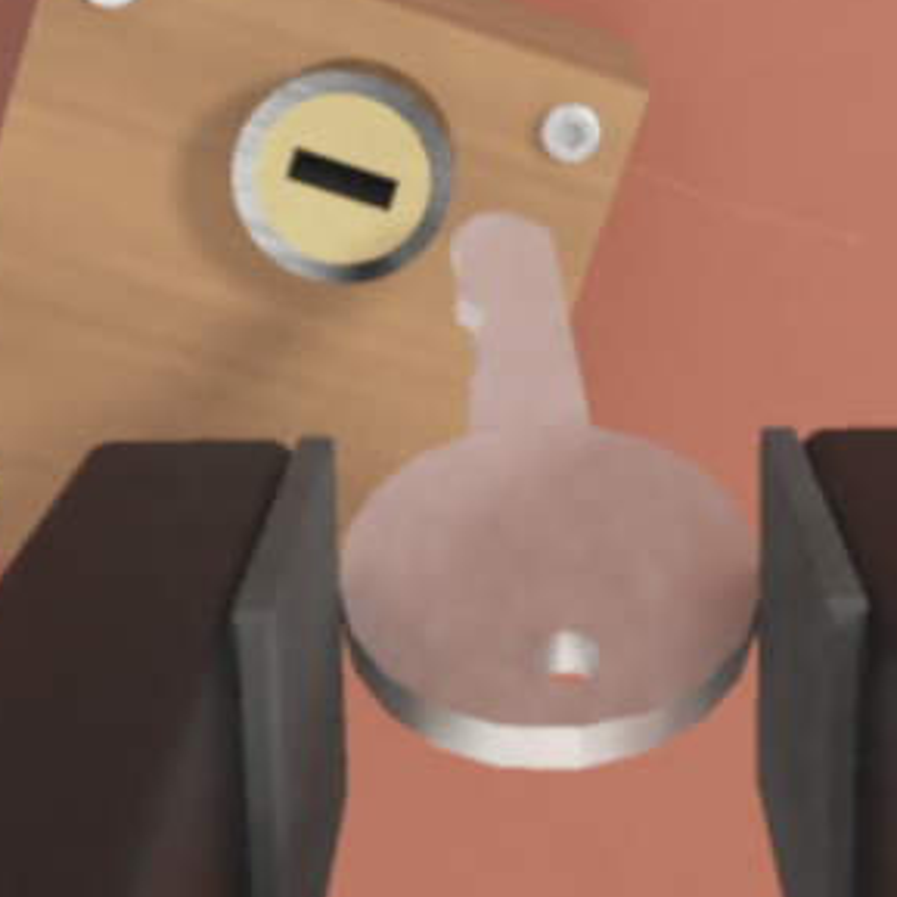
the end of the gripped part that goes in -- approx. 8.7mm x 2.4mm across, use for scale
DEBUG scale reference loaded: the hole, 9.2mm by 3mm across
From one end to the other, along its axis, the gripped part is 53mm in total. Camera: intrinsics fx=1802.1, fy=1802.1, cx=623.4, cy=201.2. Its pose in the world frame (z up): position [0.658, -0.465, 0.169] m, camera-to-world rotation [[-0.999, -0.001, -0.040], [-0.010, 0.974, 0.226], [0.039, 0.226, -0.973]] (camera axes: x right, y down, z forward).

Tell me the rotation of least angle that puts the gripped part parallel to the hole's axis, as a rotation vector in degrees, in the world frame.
[20, 7, 0]
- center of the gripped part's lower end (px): (492, 225)
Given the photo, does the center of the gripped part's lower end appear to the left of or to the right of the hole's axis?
right
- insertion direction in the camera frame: [-0.04, -0.23, 0.97]
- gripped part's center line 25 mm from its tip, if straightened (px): (480, 313)
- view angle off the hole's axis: 14°
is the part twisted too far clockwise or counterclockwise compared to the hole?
counterclockwise
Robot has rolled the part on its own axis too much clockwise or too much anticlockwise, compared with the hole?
anticlockwise
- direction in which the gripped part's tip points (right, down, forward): [-0.15, -0.55, 0.82]
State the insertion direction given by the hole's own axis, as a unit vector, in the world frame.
[0.00, 0.00, -1.00]
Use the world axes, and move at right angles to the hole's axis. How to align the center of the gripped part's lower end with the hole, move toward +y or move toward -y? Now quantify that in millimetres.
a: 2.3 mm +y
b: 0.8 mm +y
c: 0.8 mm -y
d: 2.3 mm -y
d
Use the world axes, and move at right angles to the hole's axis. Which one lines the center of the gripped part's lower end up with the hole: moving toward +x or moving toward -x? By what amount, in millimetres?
12.8 mm +x
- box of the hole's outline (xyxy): [284, 145, 400, 212]
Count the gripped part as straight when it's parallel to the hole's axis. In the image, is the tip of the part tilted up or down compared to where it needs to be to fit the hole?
up
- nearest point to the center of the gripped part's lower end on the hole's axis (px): (333, 197)
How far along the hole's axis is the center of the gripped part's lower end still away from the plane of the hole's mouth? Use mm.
Hard to tell from nearly end-on: roughly 2 to 18 mm. A side view would settle it.
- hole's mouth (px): (342, 179)
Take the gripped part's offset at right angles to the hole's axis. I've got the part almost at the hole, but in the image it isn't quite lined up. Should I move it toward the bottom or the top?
top
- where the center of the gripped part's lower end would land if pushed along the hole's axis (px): (494, 206)
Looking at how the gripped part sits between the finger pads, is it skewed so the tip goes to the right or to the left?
left
